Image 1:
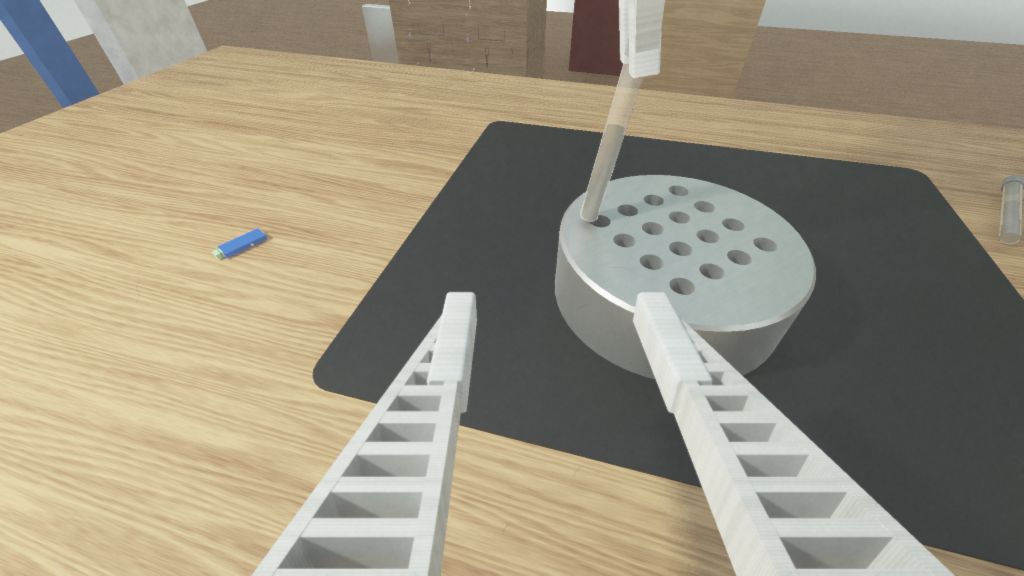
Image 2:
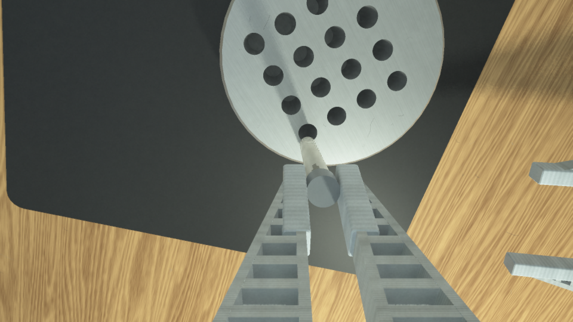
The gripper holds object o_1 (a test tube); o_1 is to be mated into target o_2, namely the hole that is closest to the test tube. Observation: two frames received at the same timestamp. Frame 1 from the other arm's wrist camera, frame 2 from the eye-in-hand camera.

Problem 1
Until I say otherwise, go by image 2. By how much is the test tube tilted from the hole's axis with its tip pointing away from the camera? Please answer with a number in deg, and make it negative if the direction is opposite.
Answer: 8.6
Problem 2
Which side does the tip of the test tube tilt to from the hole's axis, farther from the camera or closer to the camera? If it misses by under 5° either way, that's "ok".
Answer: Farther
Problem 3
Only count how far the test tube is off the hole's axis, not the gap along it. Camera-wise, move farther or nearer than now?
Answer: Nearer
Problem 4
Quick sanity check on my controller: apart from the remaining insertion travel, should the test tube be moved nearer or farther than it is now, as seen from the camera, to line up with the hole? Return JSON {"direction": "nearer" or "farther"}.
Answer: {"direction": "nearer"}
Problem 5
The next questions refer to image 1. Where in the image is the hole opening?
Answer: (600, 221)
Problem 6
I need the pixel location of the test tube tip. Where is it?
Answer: (588, 217)
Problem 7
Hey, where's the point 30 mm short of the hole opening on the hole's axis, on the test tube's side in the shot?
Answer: (607, 178)
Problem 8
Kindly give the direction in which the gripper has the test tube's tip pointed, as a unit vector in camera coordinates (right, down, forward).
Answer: [-0.14, 0.74, 0.66]
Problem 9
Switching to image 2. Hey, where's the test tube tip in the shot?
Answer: (307, 144)
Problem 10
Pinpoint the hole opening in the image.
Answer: (307, 132)
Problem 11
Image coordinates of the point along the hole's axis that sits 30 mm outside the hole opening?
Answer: (312, 146)
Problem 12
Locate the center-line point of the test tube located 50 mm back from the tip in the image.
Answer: (313, 160)
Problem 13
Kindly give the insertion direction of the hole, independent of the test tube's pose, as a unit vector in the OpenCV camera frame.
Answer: [-0.04, -0.37, 0.93]
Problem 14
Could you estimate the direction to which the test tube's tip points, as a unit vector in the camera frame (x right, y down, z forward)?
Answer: [0.00, -0.23, 0.97]
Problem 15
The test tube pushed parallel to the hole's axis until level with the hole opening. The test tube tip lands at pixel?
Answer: (307, 143)
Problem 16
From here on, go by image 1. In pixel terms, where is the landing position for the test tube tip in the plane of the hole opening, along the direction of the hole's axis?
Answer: (587, 220)
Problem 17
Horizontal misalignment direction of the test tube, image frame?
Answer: left
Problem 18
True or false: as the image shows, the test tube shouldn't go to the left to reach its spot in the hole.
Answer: True
